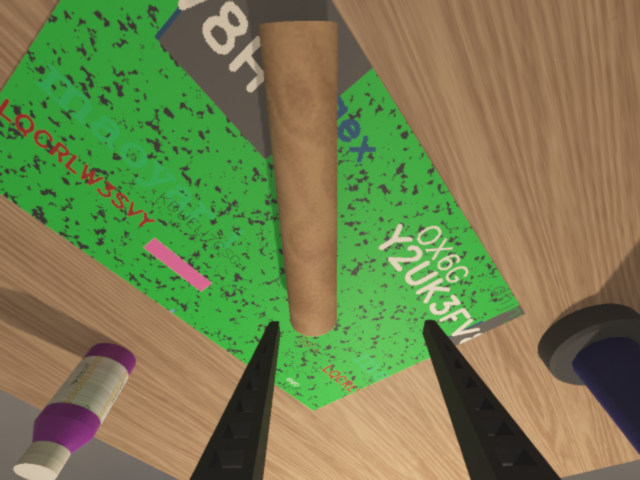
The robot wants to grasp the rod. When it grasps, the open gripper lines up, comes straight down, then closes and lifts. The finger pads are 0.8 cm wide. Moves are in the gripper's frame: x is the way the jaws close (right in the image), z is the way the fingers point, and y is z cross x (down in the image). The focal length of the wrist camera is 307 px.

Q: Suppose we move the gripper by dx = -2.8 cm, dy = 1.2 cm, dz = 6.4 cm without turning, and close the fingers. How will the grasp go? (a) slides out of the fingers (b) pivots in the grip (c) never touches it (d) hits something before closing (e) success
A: a

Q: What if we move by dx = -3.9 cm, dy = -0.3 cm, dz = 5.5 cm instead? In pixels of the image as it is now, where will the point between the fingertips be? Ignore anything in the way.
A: [279, 255]

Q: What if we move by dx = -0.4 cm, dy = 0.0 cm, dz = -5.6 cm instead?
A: [353, 468]
